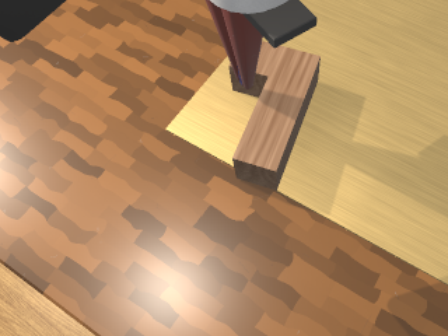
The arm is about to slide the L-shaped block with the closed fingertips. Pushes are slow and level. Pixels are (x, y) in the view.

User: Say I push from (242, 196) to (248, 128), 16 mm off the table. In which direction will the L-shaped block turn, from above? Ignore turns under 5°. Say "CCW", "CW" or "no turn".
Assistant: CW
